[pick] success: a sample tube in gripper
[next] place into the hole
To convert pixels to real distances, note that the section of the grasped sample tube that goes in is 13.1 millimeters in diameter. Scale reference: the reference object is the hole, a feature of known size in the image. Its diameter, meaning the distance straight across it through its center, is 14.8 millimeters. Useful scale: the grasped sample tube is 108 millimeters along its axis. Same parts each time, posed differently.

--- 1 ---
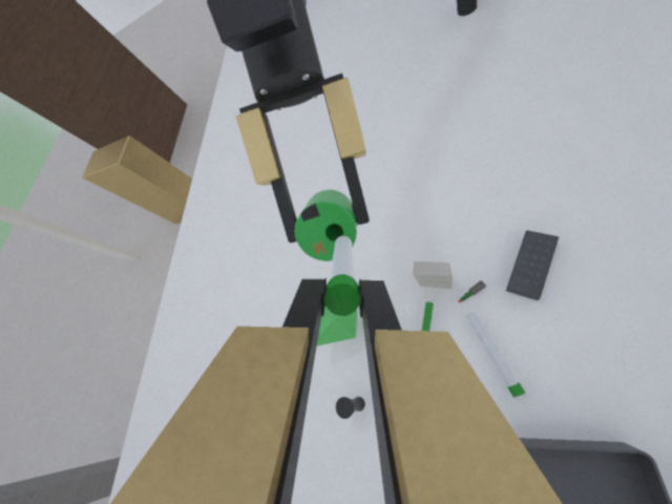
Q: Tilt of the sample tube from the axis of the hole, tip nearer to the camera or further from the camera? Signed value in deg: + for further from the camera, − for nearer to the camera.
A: 6
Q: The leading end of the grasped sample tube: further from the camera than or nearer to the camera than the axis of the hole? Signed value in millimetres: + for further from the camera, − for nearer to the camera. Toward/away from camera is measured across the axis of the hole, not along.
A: 7.6
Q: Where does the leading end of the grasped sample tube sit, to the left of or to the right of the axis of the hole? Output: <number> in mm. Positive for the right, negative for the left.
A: 7.8
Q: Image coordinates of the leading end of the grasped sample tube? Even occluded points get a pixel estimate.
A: [343, 243]
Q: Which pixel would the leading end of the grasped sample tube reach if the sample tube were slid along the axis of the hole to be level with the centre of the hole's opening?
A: [343, 242]
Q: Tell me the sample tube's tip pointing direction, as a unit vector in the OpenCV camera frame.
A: [0.03, -0.26, 0.97]
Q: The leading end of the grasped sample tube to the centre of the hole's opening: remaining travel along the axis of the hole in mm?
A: Can't tell exactly at this size: probably 0 to 22 mm. A closer look would settle it.

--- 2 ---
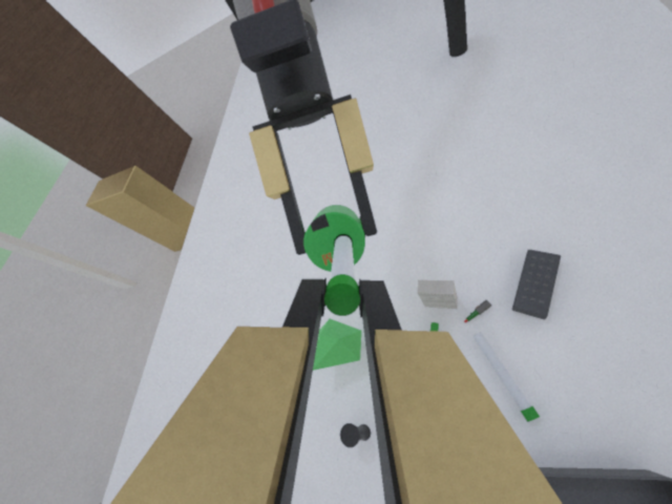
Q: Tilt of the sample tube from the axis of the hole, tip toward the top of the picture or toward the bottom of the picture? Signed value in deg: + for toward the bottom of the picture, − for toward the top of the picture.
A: 0
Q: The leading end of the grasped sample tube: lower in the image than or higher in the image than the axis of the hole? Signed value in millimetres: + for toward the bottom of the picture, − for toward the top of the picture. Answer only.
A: 0.0
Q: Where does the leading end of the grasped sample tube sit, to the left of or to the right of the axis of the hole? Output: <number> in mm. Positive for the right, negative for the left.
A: 0.0
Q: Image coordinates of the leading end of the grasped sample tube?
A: [343, 243]
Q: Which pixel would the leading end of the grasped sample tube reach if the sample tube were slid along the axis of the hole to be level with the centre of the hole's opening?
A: [343, 243]
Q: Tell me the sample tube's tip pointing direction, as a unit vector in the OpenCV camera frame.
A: [0.03, -0.26, 0.97]
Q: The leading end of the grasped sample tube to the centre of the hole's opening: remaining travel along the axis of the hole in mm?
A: Can't tell exactly from nearly end-on: probably 0 to 22 mm. A look from the side would settle it.

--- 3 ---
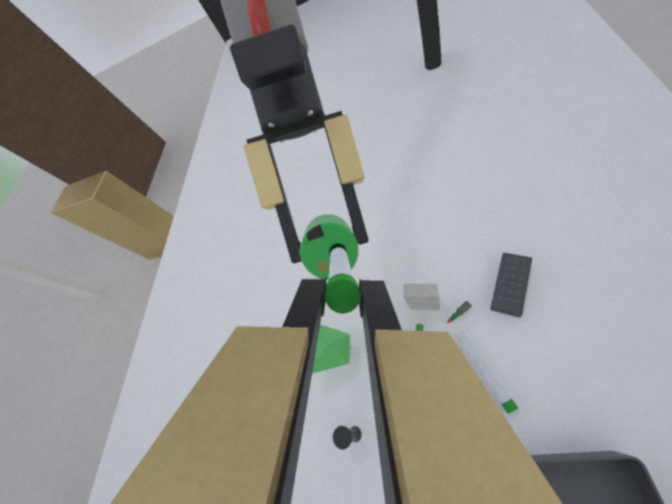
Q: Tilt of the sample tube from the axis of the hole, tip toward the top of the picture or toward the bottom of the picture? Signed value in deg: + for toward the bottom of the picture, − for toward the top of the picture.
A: 5
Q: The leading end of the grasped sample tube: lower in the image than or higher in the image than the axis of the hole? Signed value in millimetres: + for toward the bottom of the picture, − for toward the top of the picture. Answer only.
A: 0.2
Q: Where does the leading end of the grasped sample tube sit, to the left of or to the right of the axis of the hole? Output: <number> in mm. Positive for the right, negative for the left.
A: 0.0
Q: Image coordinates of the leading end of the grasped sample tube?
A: [338, 255]
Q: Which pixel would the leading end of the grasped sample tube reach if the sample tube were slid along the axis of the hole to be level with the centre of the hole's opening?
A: [337, 252]
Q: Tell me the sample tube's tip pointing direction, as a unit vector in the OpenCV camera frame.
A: [-0.01, -0.15, 0.99]
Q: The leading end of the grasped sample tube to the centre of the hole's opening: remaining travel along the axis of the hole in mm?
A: Can't tell exactly from nearly end-on: probably 7 to 33 mm. A look from the side would settle it.

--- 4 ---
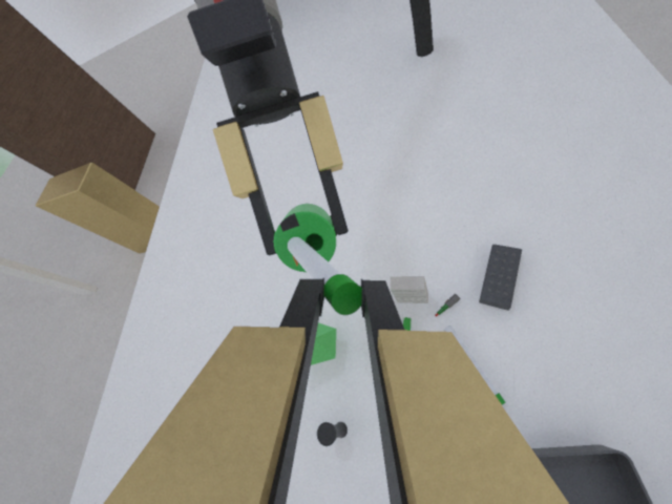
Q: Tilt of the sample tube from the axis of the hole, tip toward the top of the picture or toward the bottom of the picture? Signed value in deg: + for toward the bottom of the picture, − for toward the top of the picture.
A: 0
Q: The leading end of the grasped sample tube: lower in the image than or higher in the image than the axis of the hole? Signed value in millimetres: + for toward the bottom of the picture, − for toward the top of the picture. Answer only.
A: 0.7
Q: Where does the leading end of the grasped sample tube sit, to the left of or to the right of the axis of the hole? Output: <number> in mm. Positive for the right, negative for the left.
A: -14.6
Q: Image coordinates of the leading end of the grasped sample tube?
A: [295, 245]
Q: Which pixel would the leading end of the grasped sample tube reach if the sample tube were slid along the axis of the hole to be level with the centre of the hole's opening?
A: [295, 243]
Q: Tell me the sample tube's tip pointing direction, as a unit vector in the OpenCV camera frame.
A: [-0.34, -0.24, 0.91]
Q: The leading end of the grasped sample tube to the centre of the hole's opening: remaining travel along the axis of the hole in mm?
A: Can't tell exactly from nearly end-on: probably 0 to 24 mm. A look from the side would settle it.

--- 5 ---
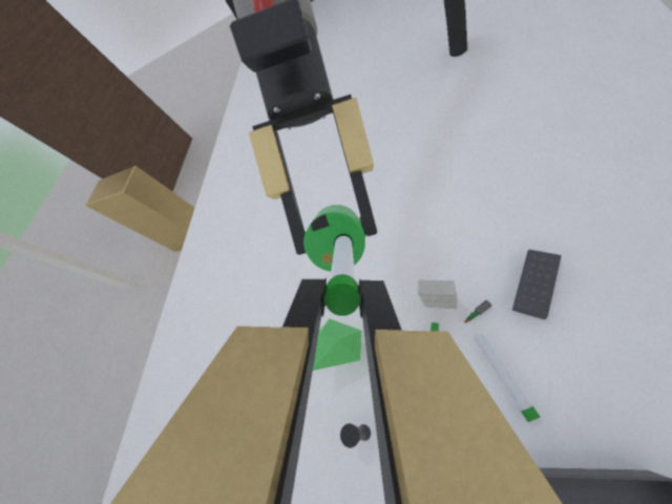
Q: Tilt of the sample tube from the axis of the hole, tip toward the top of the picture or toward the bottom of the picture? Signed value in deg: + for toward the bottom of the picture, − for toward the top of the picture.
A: 0
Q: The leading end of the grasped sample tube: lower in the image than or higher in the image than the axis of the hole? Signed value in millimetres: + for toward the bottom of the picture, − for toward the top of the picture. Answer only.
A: 0.1
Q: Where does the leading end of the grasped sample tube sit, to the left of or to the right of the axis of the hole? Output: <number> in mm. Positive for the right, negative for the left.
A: -0.1
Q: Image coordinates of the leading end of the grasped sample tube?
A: [343, 243]
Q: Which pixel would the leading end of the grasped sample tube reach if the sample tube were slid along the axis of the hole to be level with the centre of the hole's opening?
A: [343, 243]
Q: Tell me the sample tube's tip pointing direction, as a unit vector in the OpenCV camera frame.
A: [0.03, -0.26, 0.97]
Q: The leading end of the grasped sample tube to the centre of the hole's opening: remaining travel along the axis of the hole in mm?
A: Can't tell exactly from nearly end-on: probably 0 to 21 mm. A look from the side would settle it.

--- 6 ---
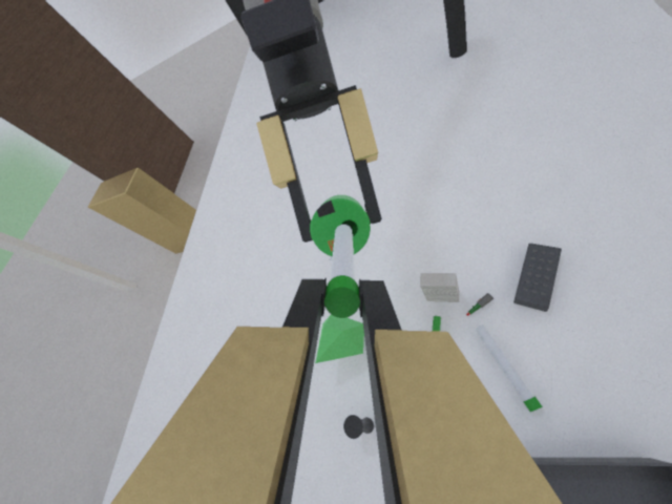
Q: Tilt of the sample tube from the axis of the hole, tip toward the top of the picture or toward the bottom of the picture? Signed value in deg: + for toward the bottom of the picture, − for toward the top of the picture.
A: -7
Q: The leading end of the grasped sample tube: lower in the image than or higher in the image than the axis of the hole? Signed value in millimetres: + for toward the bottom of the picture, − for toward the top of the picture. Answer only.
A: 0.8
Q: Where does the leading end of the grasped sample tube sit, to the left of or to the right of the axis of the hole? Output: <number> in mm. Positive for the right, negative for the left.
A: -4.3
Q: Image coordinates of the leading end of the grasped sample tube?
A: [343, 232]
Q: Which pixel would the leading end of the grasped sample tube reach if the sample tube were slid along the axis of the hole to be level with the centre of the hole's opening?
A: [343, 230]
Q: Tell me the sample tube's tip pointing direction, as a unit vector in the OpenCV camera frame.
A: [0.03, -0.35, 0.94]
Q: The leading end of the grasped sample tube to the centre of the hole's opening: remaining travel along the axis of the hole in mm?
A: Can't tell exactly from nearly end-on: probably 6 to 31 mm. A look from the side would settle it.
